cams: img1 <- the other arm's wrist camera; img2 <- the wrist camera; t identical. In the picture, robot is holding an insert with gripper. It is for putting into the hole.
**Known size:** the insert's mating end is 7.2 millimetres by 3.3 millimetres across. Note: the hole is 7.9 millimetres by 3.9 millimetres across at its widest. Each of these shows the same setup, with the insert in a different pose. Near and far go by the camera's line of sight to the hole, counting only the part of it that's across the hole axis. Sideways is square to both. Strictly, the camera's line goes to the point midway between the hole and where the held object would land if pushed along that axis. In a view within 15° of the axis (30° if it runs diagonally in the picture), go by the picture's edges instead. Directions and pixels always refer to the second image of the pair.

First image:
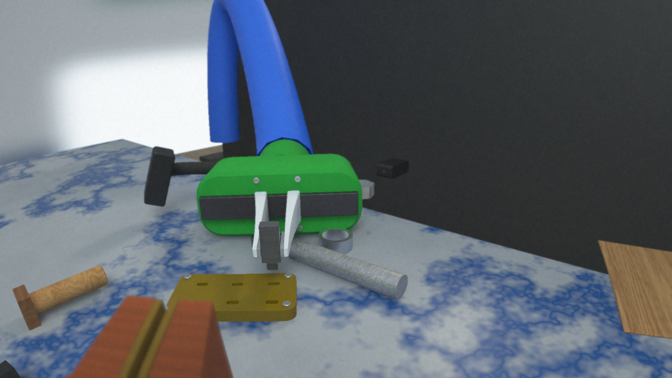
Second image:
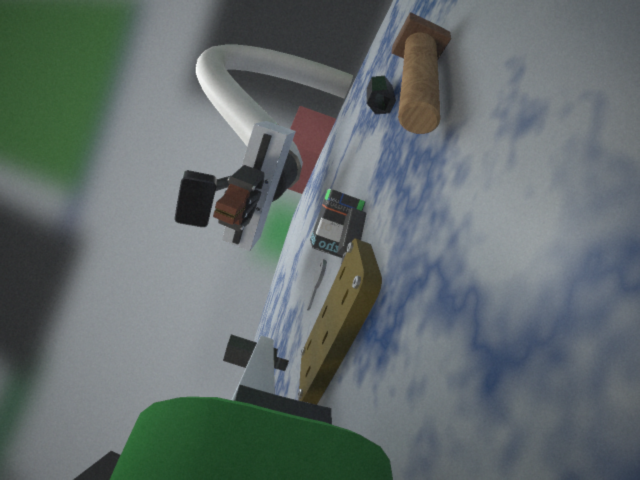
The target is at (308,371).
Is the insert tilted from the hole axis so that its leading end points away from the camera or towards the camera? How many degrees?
0.0°
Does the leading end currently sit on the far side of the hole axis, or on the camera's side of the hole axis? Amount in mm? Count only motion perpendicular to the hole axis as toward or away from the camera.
0.0 mm
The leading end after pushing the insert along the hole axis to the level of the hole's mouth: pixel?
(308,371)

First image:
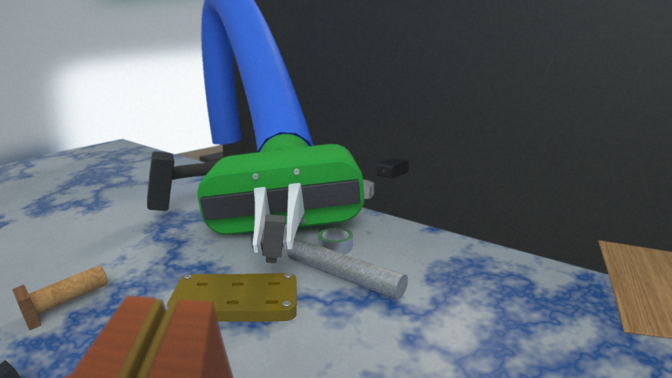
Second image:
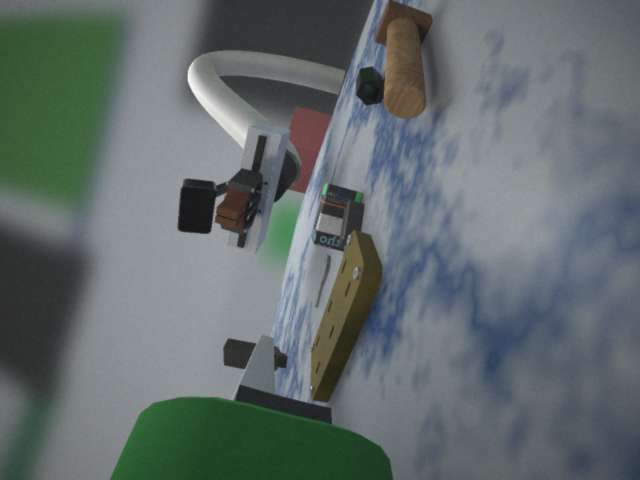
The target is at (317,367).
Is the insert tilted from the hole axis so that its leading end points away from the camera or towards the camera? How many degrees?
towards, 9.5°
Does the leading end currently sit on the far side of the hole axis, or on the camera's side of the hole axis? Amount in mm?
camera's side, 1.3 mm
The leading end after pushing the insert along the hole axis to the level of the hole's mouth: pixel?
(318,368)

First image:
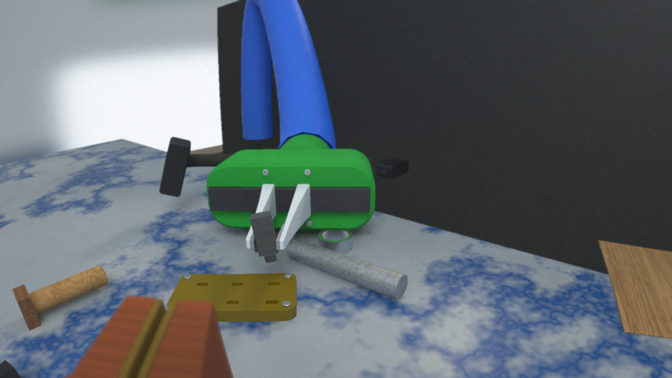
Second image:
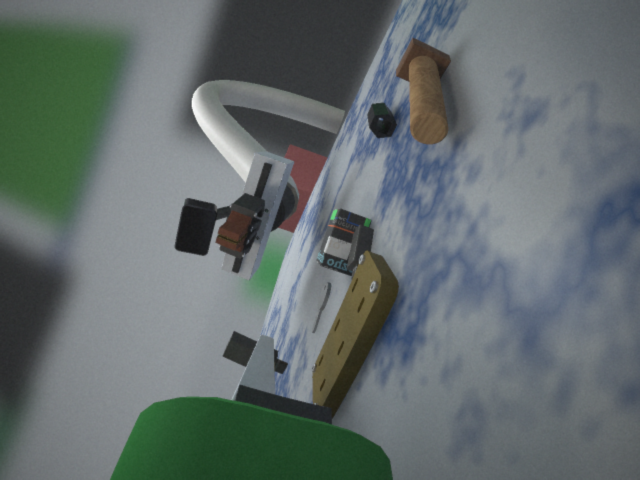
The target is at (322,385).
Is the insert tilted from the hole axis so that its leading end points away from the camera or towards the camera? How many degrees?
away, 4.5°
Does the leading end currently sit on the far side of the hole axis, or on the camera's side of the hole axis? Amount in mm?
far side, 4.4 mm
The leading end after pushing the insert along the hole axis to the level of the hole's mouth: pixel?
(322,378)

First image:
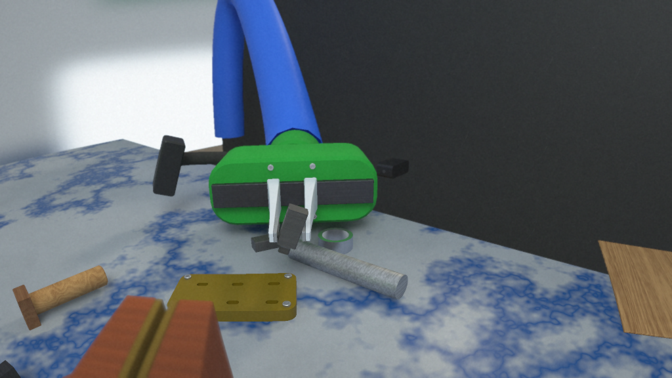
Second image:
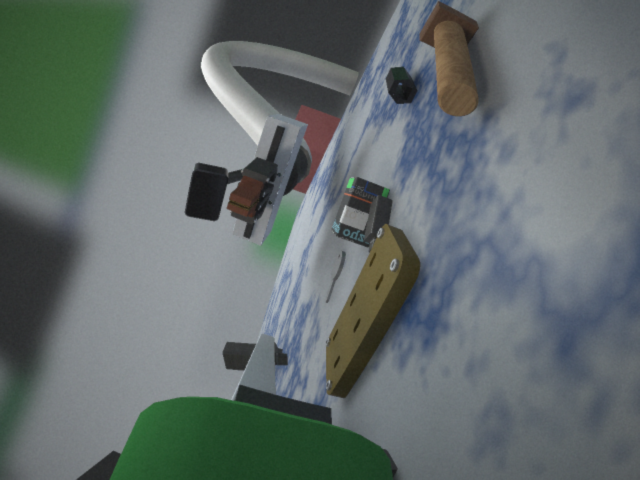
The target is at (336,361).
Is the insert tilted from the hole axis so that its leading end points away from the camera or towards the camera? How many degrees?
towards, 15.8°
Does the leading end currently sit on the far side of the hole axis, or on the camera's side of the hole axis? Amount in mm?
far side, 5.5 mm
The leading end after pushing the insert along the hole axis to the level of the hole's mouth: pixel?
(331,371)

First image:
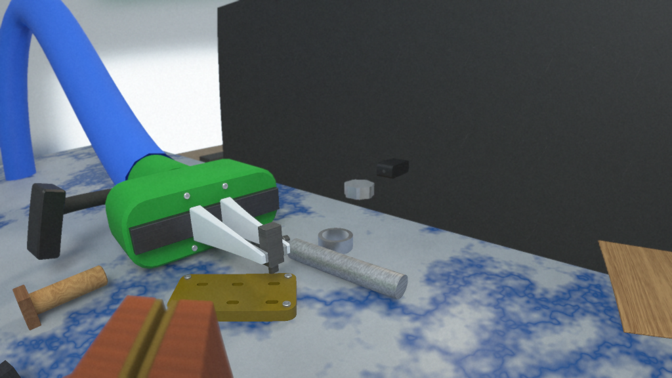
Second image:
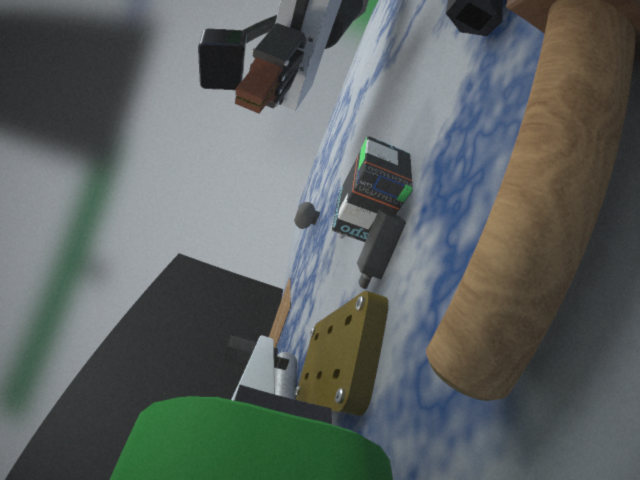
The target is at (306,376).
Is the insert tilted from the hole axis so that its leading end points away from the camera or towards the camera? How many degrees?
away, 1.2°
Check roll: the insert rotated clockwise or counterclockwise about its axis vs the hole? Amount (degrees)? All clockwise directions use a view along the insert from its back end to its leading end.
counterclockwise, 41.0°
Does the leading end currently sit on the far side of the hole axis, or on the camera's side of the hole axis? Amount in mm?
far side, 1.3 mm
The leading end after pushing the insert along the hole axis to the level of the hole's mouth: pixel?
(307,370)
